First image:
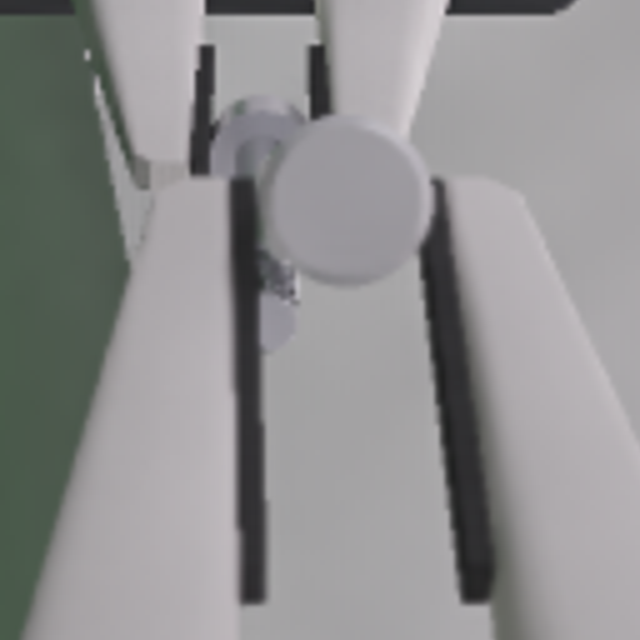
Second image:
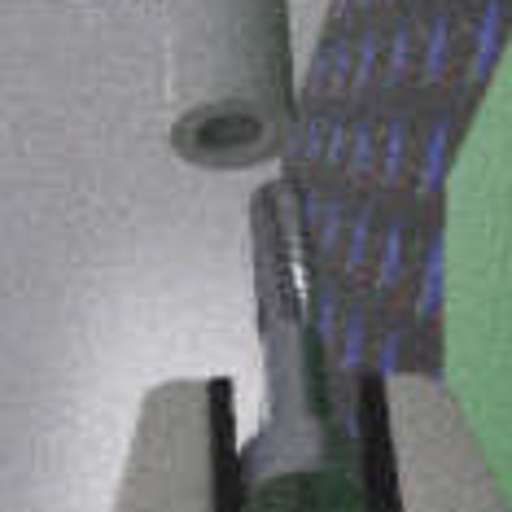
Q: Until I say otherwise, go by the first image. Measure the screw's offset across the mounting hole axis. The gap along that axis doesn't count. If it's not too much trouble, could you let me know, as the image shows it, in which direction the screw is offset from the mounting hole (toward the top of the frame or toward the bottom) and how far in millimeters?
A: Toward the bottom of the frame, 10.6 mm
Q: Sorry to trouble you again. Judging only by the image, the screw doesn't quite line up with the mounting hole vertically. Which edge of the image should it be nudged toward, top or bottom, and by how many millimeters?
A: Top, 10.6 mm
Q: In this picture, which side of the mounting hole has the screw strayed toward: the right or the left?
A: It has strayed toward the left.
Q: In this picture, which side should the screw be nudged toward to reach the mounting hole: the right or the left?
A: It should be nudged toward the right.
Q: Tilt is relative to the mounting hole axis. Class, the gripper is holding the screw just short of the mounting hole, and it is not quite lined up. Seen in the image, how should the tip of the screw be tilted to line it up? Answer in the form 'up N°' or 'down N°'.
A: up 23°
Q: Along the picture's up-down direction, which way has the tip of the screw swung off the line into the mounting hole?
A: Downward
